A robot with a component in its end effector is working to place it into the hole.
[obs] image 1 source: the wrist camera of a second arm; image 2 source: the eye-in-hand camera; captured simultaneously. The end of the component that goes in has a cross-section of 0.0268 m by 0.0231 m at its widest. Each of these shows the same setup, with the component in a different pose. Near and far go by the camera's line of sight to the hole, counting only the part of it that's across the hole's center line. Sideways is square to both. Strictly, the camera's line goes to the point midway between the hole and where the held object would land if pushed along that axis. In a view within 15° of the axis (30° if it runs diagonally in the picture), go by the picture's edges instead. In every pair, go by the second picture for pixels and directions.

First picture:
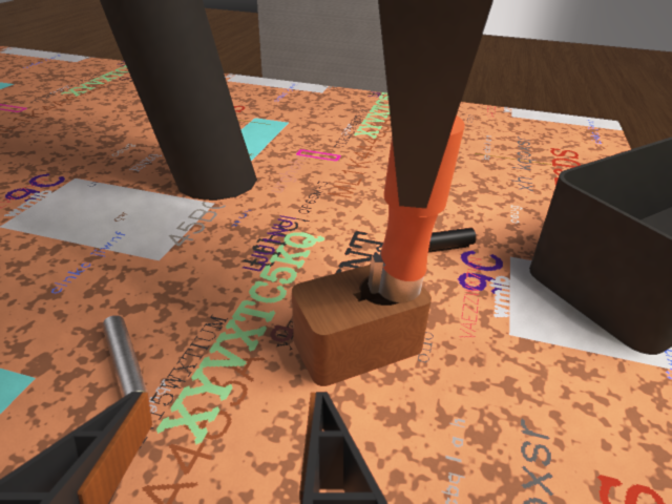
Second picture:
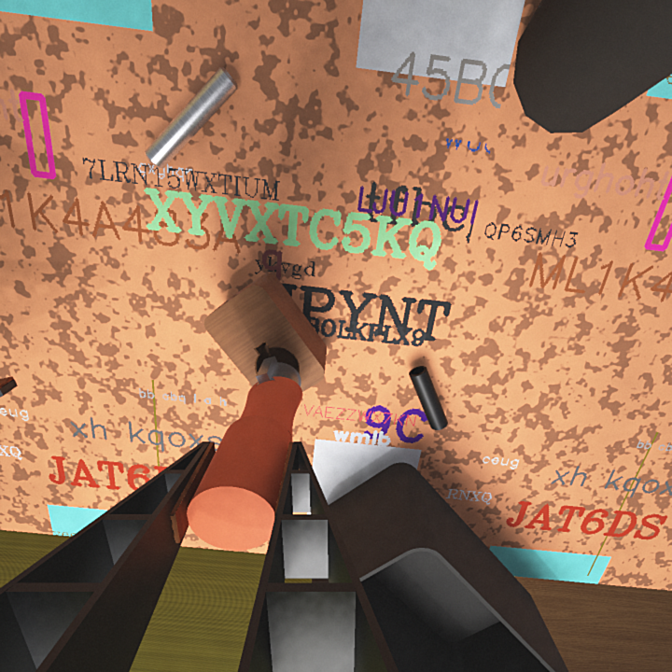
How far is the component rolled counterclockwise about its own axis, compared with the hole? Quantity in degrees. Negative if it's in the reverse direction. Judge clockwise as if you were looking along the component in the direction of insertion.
-14
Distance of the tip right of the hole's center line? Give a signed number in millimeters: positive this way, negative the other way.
4.2
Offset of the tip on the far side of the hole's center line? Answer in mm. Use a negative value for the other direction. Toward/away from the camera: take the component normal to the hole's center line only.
6.2
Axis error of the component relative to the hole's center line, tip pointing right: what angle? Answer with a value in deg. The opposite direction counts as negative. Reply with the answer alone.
0
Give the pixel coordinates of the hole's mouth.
(277, 367)

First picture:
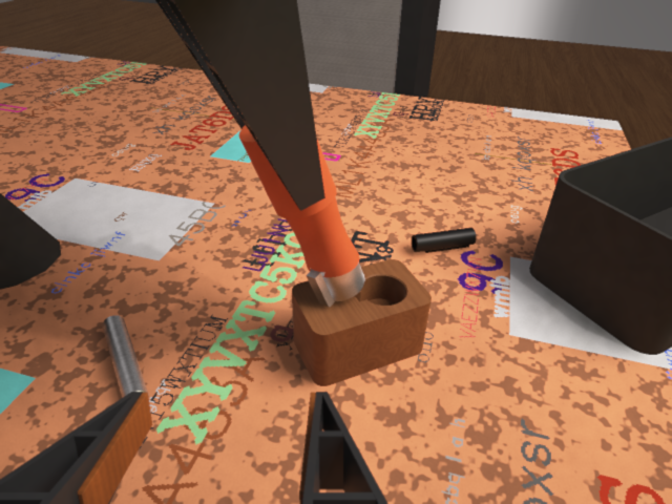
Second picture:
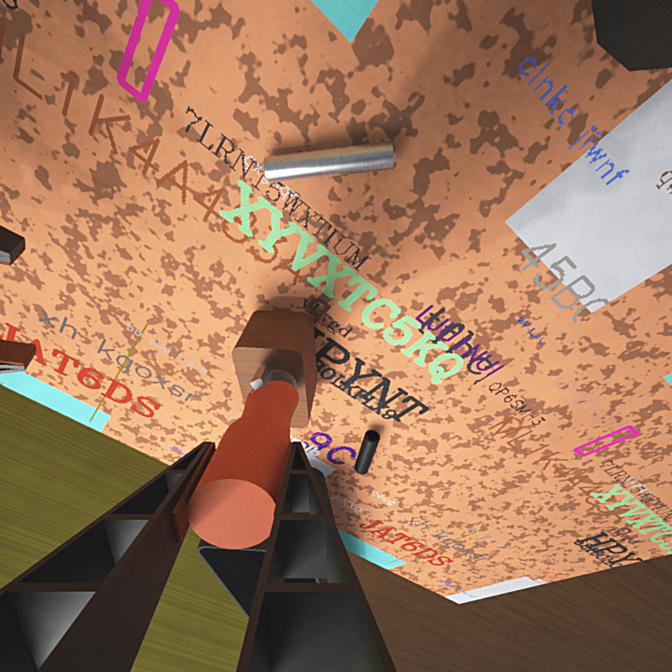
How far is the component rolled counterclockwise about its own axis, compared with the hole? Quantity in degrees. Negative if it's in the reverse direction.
27
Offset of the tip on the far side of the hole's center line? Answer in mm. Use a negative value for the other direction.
-20.8
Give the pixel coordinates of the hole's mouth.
(273, 405)
